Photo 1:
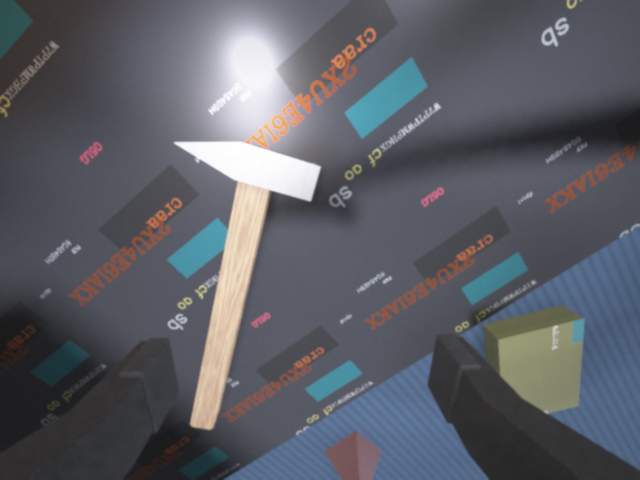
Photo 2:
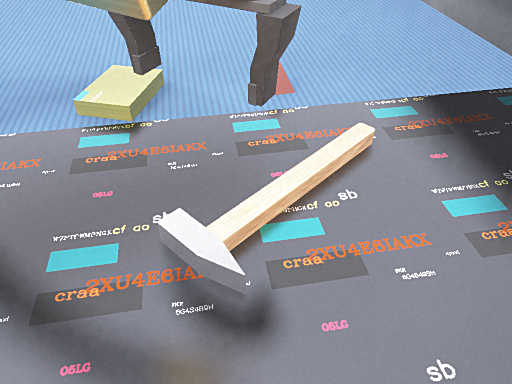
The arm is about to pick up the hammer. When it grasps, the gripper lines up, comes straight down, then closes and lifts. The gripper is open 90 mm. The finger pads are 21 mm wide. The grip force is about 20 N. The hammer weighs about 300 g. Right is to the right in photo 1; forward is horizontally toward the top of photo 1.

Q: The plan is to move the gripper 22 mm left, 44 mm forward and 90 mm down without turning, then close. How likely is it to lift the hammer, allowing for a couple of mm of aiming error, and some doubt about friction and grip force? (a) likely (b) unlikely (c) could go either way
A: b

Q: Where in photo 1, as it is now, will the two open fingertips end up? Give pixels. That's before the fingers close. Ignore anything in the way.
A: [197, 197] and [341, 199]

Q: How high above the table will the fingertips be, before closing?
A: 22 mm

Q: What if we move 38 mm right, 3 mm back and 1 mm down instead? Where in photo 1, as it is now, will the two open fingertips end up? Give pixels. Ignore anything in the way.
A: [287, 364] and [528, 360]

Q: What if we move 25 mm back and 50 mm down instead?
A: [226, 333] and [385, 331]

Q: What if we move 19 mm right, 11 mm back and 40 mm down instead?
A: [254, 320] and [428, 318]

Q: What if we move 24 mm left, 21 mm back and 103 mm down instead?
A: [213, 282] and [334, 282]

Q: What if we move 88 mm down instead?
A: [239, 263] and [372, 263]

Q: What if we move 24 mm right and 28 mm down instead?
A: [259, 315] and [453, 313]

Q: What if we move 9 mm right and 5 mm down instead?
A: [206, 353] and [447, 349]

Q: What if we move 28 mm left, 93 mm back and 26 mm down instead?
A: [175, 467] and [339, 460]
